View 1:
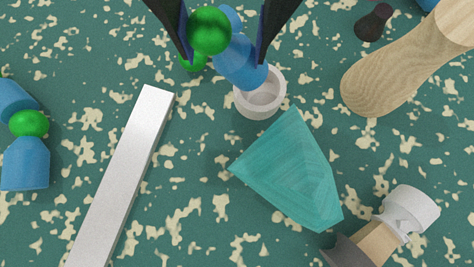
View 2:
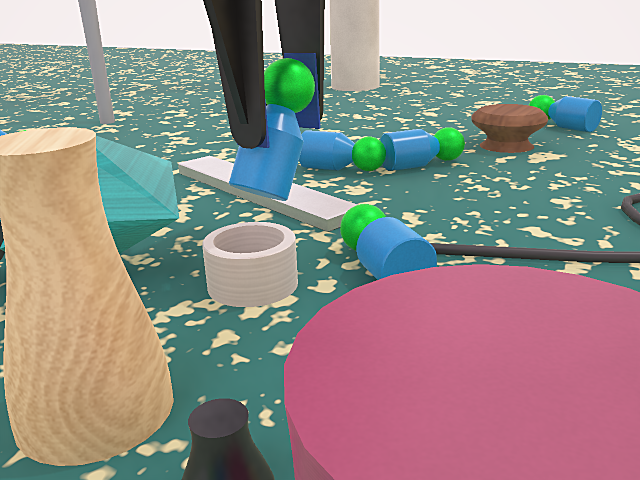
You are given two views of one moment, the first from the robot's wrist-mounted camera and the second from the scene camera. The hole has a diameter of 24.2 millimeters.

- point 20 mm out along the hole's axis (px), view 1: [263, 70]
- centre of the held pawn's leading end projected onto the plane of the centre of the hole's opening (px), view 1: [249, 85]
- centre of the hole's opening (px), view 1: [259, 86]
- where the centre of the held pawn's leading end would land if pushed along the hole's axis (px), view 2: [260, 232]
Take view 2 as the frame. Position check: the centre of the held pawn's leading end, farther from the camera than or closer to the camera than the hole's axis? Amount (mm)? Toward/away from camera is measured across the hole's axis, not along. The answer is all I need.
farther, 4.4 mm
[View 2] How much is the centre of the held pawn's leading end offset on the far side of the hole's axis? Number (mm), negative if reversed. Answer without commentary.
+4.4
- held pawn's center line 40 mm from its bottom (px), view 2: [289, 79]
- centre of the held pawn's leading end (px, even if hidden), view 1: [251, 73]
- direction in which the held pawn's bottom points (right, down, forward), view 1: [0.50, 0.24, 0.83]
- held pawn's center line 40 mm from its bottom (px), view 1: [205, 28]
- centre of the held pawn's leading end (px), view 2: [257, 192]
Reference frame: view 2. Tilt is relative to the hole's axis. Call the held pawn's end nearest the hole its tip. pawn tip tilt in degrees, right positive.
-20
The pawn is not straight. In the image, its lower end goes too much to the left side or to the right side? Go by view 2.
left
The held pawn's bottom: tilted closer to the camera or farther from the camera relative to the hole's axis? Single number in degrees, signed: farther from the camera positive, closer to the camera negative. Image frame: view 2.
-23
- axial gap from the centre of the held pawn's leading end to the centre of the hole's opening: 14.5 mm
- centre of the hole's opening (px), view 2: [249, 238]
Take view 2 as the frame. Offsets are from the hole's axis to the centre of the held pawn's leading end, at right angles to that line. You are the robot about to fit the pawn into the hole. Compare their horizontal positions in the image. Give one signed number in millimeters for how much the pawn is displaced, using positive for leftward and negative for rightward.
-4.2 mm
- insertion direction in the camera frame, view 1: [0.00, 0.22, 0.98]
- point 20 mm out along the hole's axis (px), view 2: [244, 182]
